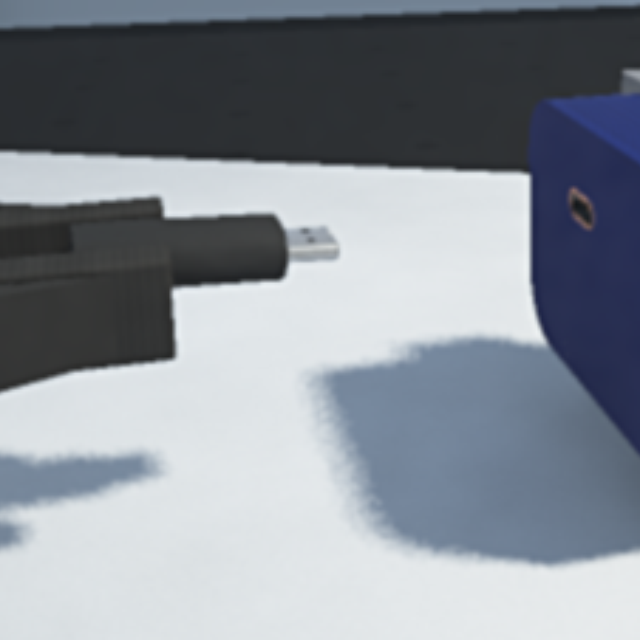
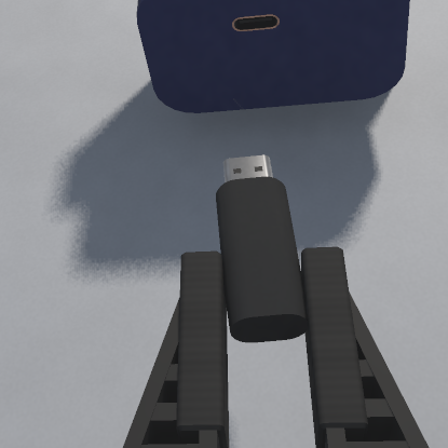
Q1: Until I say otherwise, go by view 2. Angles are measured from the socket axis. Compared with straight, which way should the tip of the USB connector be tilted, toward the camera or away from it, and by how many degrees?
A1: Toward the camera, 4°
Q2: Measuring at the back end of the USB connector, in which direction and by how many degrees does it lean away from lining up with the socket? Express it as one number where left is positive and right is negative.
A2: -4°
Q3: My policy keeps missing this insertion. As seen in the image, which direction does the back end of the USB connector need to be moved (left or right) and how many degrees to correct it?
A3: Left, 4 degrees
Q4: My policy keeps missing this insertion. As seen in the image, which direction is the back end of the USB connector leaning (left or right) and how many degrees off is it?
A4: Right, 4 degrees
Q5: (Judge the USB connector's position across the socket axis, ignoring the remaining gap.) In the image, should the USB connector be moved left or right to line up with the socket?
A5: Right
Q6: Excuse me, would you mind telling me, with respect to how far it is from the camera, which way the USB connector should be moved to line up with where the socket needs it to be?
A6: Nearer the camera
